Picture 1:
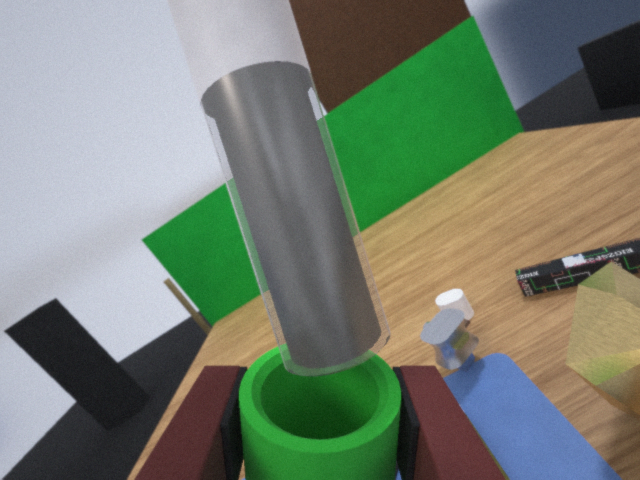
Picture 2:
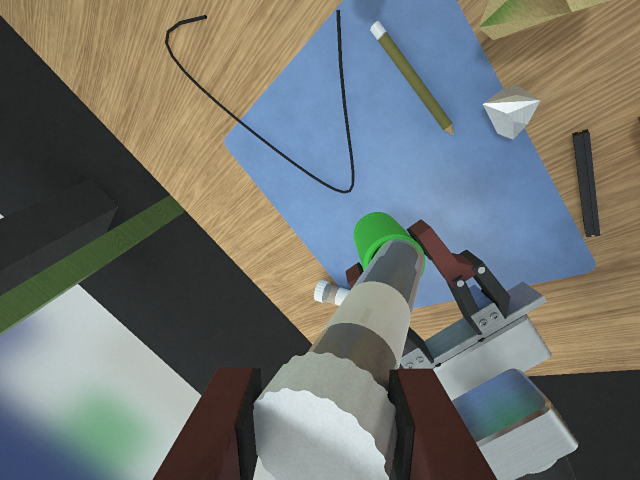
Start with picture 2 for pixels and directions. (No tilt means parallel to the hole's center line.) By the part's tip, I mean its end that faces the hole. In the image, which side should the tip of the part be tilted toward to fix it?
Left
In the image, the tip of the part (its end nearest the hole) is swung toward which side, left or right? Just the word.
right
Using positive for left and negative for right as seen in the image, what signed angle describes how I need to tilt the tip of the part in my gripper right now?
21°
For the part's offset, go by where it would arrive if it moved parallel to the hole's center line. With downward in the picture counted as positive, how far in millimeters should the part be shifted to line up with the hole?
+5.4 mm
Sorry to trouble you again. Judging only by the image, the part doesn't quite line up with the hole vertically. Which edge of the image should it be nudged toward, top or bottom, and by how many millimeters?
Bottom, 5.4 mm
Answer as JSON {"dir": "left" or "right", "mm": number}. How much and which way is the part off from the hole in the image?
{"dir": "right", "mm": 1.6}
